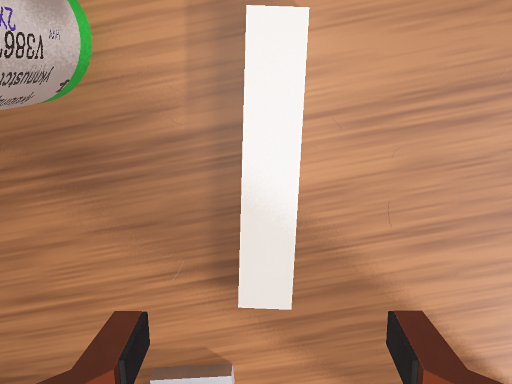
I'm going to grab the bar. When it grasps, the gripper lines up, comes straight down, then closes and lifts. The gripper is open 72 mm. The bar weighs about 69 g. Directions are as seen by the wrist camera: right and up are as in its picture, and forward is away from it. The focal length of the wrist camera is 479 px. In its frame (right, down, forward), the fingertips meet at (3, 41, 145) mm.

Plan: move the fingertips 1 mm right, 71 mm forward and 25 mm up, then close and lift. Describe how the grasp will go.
The fingers miss it, and close on air.

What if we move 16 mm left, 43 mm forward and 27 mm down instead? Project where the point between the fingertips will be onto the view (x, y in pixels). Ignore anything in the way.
(224, 364)

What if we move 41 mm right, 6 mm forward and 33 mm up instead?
(396, 218)

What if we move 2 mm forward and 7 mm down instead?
(267, 347)

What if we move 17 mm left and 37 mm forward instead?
(220, 298)
